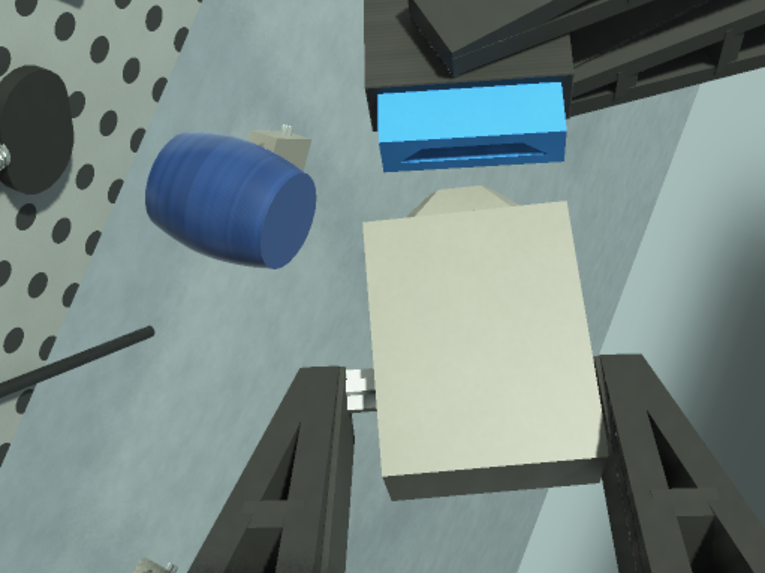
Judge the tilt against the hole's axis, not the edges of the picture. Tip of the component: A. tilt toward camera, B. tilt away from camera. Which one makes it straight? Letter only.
B
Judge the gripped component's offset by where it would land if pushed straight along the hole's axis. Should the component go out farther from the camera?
No
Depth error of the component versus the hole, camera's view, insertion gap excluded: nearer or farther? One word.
farther
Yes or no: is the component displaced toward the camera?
No
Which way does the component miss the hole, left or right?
left
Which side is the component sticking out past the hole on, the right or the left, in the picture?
left
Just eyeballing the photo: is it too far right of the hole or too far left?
It's too far left.
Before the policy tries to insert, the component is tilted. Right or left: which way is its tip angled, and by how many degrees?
Left, 3 degrees
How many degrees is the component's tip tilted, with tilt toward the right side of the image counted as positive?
-3°
